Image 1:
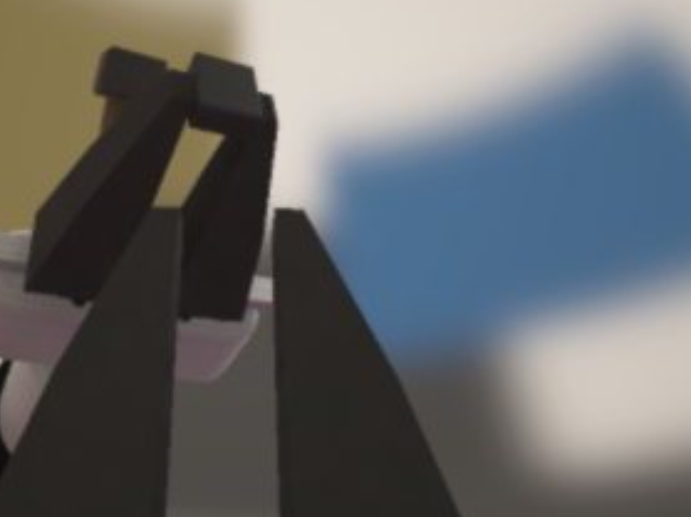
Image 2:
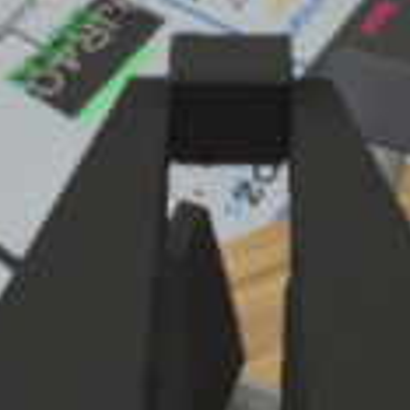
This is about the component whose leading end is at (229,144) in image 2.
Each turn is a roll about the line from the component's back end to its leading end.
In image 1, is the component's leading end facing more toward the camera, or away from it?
Toward
